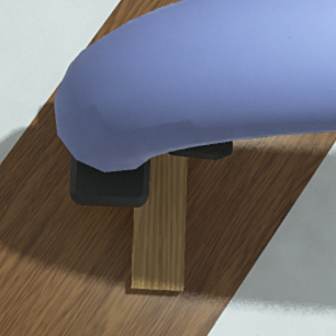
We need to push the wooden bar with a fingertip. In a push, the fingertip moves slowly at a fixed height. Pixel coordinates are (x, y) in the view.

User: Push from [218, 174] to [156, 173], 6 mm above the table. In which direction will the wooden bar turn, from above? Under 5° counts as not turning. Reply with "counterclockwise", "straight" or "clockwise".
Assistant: counterclockwise
